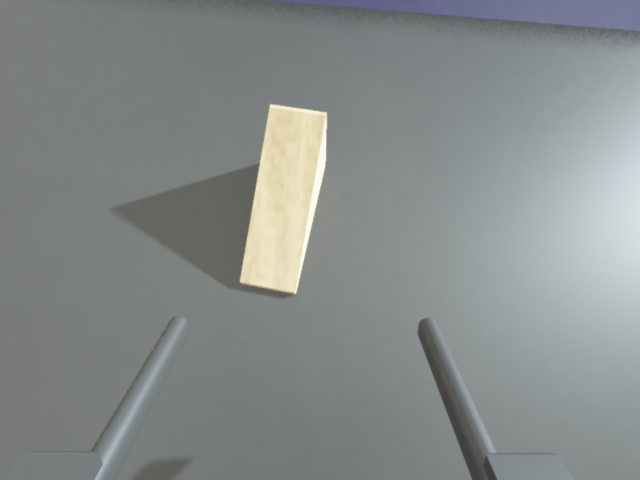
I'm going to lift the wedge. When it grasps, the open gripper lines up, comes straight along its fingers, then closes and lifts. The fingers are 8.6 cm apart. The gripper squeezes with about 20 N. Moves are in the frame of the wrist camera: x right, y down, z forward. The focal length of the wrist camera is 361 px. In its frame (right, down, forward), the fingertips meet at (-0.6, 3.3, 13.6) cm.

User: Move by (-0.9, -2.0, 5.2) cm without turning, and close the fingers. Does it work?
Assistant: No.
